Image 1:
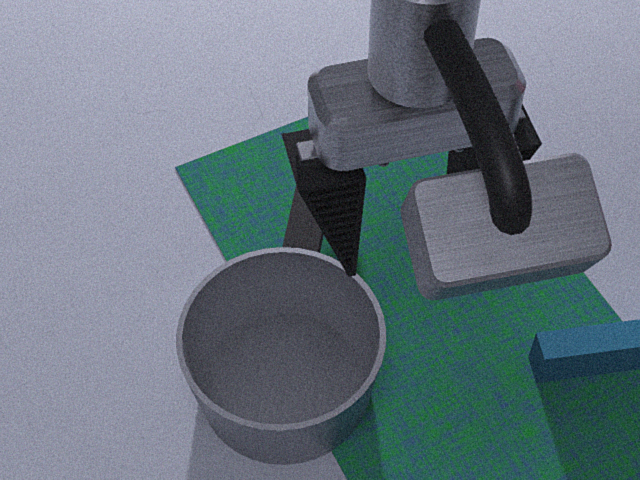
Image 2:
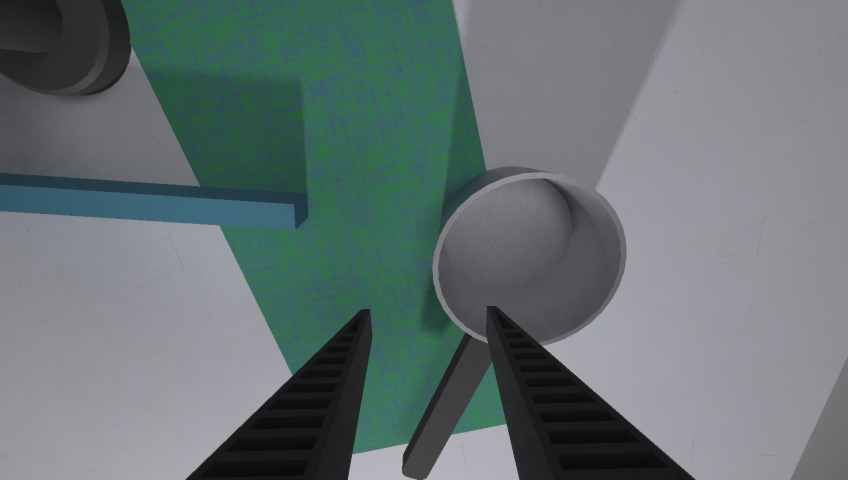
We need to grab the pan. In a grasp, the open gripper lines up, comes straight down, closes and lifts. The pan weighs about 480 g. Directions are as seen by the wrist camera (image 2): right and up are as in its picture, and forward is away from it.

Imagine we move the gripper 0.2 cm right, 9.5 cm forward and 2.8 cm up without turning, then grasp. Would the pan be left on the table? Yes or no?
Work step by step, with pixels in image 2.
Open fingertips: (393, 251) and (465, 249)
Their height above the table: 3.5 cm
Way in: clear.
The fingers overlap it by 2.9 cm from their tips.
Width at the pads: 0.6 cm
Once gripped, the pads press on it head-on.
Weight: about 480 g
Center of mass: (507, 259), 5.3 cm horizontally from the middle of where it's gripped
The pads can hold that.
Answer: No

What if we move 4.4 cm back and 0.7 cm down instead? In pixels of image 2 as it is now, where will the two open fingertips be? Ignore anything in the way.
(351, 377) and (510, 373)

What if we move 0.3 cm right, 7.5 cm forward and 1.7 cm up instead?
(392, 270) and (470, 268)

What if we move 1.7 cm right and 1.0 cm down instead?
(410, 346) and (525, 344)

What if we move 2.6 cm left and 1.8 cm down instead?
(311, 364) and (425, 361)

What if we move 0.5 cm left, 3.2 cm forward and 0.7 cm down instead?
(369, 321) and (465, 319)

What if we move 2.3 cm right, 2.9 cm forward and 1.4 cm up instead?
(423, 282) and (521, 279)

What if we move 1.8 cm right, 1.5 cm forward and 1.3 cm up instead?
(414, 289) and (519, 286)

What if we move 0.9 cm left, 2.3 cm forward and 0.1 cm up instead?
(359, 310) and (459, 308)
